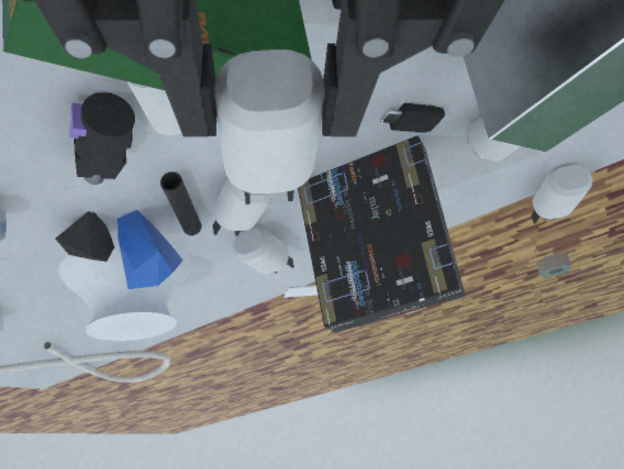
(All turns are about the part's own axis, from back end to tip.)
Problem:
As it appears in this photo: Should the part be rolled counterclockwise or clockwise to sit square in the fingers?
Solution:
clockwise
